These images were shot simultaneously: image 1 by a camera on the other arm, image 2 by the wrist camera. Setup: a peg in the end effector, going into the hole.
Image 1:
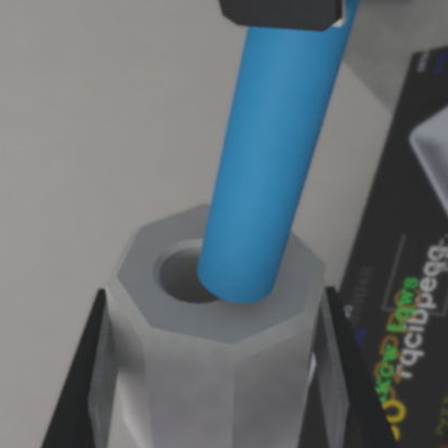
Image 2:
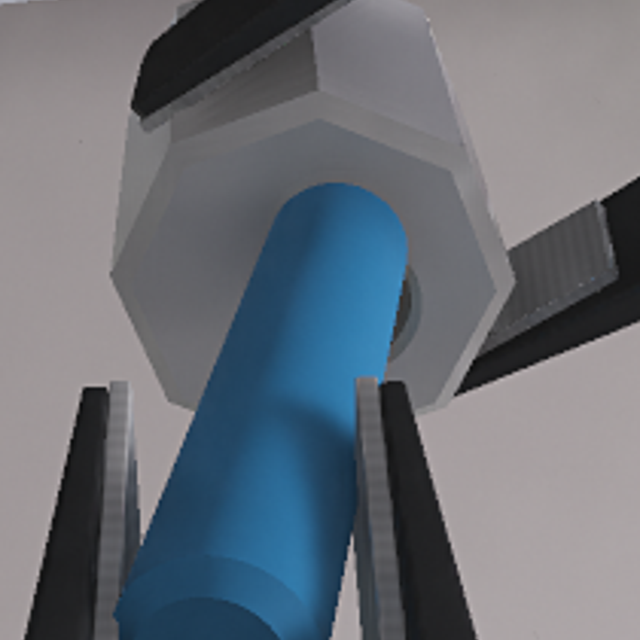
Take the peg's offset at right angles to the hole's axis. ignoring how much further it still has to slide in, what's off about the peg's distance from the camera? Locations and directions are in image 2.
it's too close
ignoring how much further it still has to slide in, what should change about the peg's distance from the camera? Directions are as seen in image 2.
make it farther
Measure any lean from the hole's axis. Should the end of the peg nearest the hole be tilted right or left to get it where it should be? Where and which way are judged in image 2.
left
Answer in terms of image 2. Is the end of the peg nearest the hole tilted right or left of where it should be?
right
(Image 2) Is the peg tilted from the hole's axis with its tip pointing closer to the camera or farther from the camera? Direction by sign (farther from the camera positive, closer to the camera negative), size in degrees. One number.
7
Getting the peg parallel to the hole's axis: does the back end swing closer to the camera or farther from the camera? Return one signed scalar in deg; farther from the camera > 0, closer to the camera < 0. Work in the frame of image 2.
7
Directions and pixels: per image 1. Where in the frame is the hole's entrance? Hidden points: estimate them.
[198, 269]
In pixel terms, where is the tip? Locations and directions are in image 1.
[233, 283]
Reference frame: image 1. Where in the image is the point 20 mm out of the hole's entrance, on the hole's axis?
[197, 190]
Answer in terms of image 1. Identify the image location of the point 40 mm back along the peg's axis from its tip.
[281, 94]
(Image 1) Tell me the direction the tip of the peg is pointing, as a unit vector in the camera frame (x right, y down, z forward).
[-0.14, 0.79, 0.59]
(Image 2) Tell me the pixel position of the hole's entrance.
[339, 306]
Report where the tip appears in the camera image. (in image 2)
[339, 243]
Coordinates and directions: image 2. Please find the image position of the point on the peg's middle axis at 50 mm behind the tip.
[278, 443]
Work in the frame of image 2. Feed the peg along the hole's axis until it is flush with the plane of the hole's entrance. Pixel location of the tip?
[338, 238]
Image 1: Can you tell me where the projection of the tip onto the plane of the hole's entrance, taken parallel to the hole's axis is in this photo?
[233, 287]
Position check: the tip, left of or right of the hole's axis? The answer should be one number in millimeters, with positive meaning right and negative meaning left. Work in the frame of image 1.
7
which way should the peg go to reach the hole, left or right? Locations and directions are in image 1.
left
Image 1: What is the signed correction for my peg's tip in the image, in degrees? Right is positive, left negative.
10°
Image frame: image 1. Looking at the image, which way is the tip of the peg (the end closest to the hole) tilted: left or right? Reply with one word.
left
